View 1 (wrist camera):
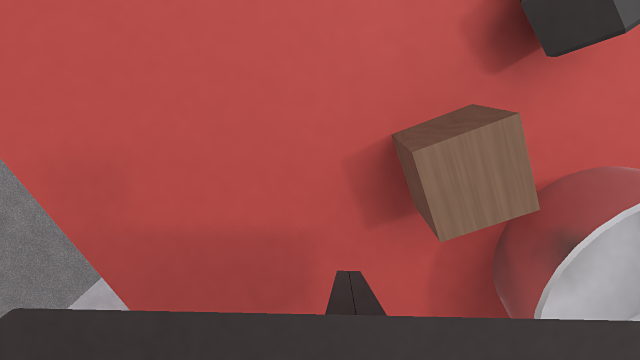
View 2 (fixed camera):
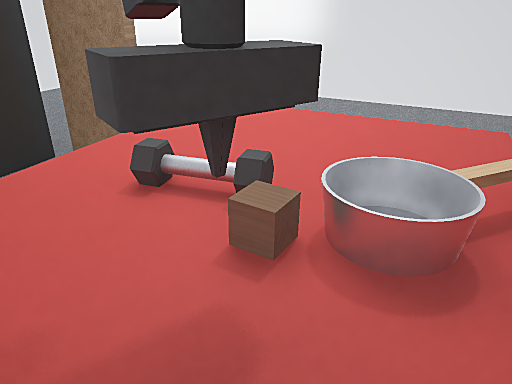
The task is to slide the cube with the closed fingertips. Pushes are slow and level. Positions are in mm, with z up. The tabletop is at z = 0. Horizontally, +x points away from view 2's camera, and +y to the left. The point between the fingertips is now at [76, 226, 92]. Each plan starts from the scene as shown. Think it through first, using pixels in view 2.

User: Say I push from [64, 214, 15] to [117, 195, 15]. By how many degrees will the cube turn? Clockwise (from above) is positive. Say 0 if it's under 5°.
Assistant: Center of mass: [264, 218]
Path: [235, 269] to [258, 234]
The line of the push goes through the center of mass.
That leaves almost no lever to turn it.
Answer: 0

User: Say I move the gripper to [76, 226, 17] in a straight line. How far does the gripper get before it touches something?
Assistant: Path of the gripper's tip: [218, 175] to [221, 259]
Height above the table: 92 mm to 17 mm
Nothing is in the way.
Answer: All the way
